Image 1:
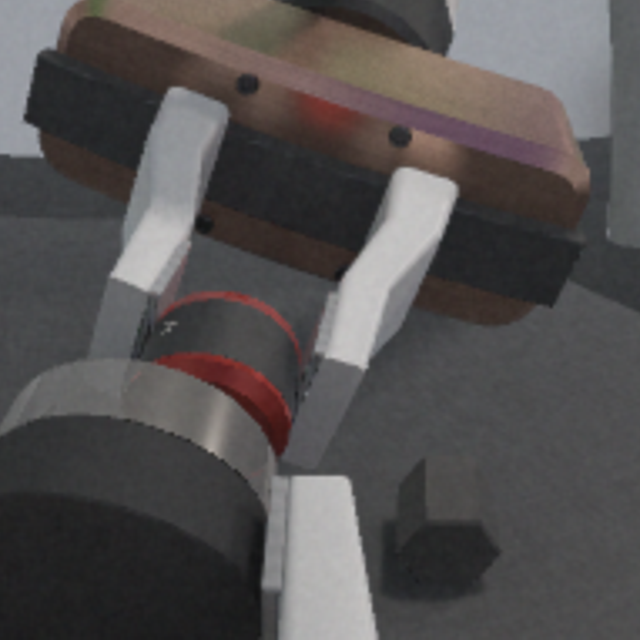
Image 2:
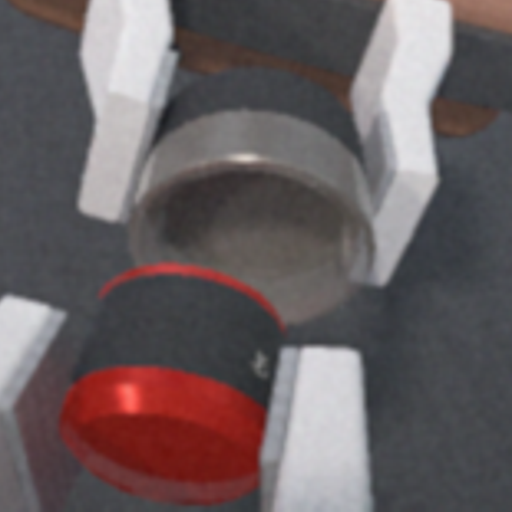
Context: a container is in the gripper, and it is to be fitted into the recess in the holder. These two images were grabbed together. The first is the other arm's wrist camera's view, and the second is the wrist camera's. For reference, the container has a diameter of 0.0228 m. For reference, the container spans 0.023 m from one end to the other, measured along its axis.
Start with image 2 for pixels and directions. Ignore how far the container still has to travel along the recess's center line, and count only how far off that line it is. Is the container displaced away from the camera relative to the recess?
Yes
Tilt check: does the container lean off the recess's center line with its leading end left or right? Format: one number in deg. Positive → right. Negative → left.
+2.2
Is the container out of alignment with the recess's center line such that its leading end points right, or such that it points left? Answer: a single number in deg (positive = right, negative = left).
+2.2
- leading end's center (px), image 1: [201, 433]
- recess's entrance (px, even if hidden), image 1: [139, 461]
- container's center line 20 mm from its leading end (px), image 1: [224, 355]
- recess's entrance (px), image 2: [251, 252]
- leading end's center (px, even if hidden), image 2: [192, 318]
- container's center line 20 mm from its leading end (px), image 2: [168, 442]
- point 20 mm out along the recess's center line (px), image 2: [245, 361]
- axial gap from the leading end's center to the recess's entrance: 11 mm
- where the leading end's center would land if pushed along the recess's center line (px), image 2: [200, 260]
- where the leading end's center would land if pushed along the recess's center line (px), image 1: [189, 488]
